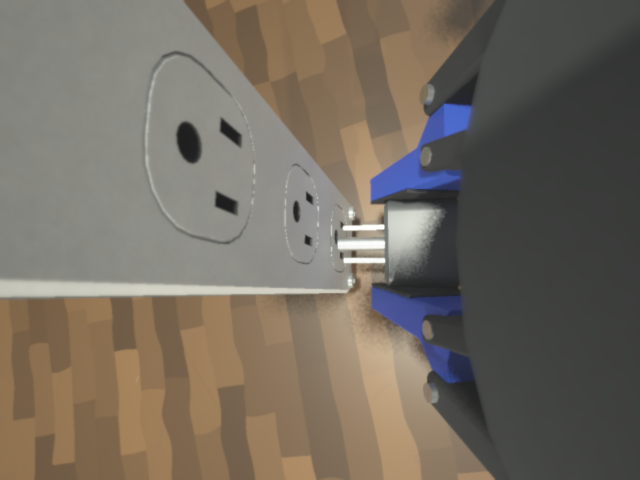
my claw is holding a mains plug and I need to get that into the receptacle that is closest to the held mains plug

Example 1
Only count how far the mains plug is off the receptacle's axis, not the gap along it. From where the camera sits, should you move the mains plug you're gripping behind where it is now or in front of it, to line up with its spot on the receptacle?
Behind

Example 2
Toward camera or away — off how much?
5.2 mm toward the camera.

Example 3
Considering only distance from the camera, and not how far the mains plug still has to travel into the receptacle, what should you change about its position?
Move it farther from the camera

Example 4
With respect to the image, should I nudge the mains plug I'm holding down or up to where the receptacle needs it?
up

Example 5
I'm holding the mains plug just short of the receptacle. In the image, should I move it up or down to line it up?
up

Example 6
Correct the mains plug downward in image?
No
